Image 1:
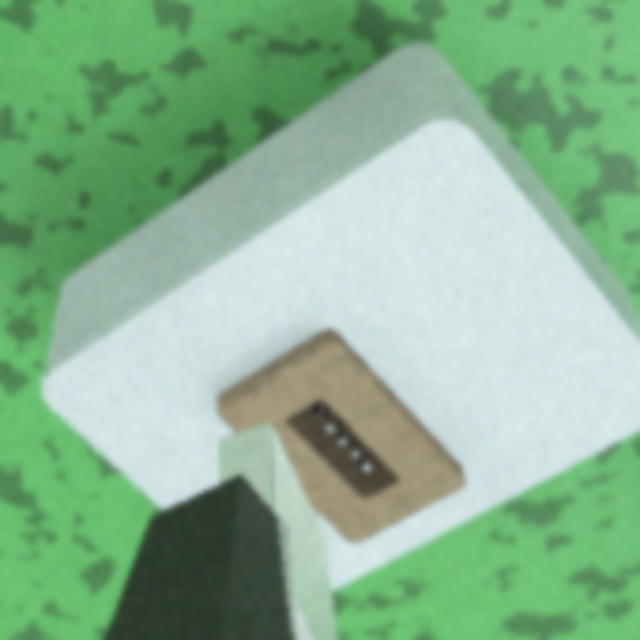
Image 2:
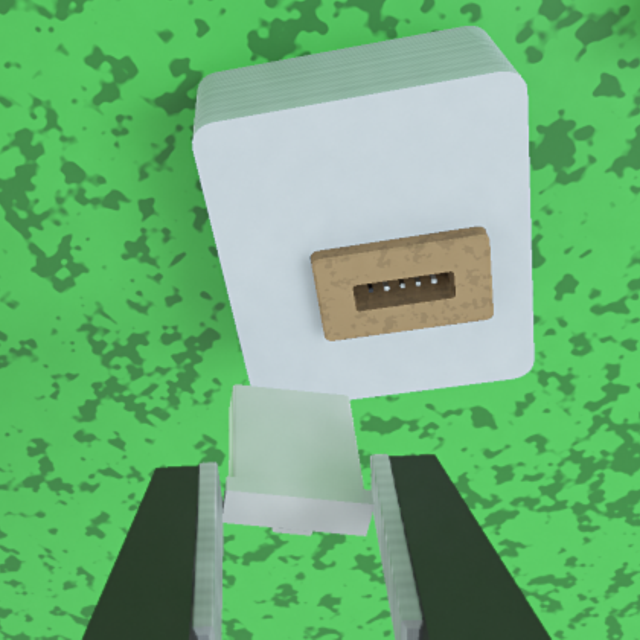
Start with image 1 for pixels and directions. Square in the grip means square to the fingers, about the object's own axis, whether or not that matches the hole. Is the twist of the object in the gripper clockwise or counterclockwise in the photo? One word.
clockwise
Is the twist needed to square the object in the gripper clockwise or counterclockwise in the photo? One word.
counterclockwise
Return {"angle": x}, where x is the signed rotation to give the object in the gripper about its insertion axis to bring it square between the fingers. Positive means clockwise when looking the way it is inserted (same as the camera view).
{"angle": -12}
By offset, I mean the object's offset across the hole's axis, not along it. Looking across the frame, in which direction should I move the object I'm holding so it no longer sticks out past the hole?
To the right.
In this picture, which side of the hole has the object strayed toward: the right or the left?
It has strayed toward the left.
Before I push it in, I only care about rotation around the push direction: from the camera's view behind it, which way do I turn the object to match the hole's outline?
Counterclockwise
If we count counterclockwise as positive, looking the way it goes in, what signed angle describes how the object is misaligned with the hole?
-17°
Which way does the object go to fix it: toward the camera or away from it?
Away from the camera, 18.1 mm.
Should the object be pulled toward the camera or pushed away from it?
pushed
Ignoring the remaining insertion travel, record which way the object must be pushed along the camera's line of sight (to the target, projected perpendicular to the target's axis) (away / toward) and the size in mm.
Away, 18.1 mm
